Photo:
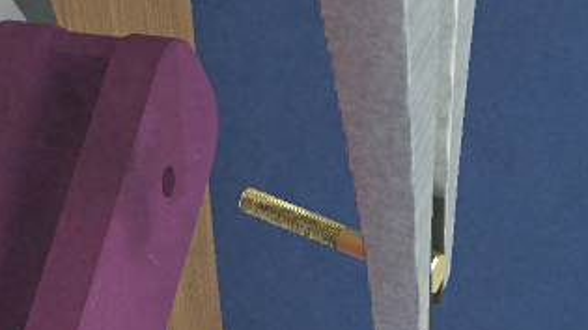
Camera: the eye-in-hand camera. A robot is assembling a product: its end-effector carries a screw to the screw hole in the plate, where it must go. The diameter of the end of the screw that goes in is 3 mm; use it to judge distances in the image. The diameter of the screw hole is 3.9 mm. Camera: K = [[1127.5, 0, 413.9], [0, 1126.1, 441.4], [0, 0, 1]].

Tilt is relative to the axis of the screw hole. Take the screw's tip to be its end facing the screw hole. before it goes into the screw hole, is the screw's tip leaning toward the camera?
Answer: no

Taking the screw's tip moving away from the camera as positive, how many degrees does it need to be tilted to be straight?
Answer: -12.4°

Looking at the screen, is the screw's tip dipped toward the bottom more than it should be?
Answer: No

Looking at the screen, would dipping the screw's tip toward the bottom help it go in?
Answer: Yes

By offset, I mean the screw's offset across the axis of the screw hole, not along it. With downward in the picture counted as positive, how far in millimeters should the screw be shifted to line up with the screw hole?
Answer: -0.9 mm

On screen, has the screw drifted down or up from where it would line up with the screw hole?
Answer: Down
